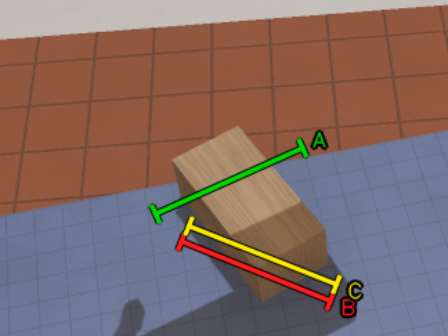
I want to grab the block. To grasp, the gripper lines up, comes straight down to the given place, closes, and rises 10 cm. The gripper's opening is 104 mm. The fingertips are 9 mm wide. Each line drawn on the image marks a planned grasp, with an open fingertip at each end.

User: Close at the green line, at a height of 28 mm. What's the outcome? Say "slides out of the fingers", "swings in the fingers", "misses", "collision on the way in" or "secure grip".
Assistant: secure grip
